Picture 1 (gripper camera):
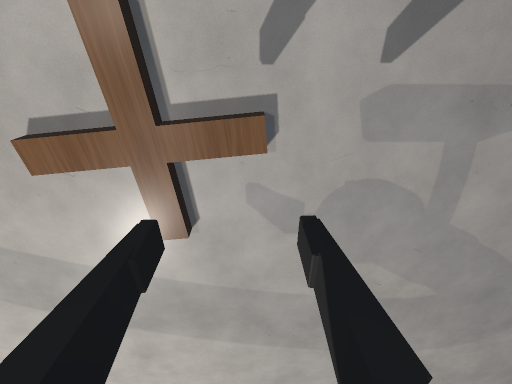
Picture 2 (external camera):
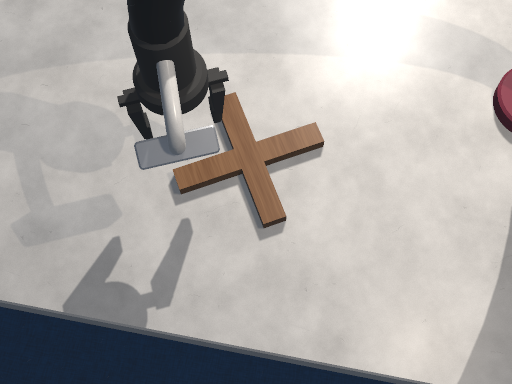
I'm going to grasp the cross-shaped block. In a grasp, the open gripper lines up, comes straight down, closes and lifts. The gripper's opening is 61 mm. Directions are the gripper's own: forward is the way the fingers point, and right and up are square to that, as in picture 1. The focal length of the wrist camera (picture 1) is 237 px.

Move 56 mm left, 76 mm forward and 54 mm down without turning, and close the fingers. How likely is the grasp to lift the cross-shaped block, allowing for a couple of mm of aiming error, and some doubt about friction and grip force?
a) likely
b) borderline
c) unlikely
a

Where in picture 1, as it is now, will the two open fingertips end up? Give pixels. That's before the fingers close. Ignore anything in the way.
(136, 228) and (209, 226)

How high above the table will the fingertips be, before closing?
8 mm
